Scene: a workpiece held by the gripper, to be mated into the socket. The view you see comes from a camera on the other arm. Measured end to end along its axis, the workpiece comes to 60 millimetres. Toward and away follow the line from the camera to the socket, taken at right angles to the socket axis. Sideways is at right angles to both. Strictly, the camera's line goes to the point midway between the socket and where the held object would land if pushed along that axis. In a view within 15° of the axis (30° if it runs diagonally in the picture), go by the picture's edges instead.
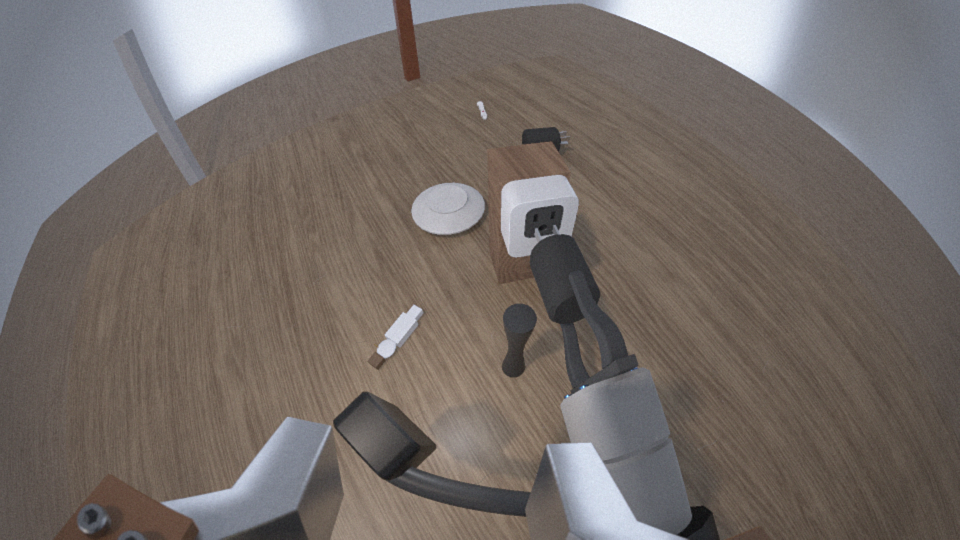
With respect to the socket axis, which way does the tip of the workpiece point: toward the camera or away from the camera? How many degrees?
away, 2°
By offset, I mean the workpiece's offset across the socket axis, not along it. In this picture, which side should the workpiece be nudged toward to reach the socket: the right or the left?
It should be nudged toward the right.
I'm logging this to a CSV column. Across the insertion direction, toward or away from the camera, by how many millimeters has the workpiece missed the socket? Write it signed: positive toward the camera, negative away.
1.7
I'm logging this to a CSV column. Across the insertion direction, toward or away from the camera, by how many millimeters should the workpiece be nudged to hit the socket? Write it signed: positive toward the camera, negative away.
-1.7
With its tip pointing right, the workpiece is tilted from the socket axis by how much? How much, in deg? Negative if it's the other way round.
-1
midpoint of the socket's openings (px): (543, 222)
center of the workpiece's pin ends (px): (544, 234)
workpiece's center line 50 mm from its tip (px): (570, 294)
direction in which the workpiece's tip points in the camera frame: [-0.20, -0.76, 0.63]
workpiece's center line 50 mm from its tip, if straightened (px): (569, 296)
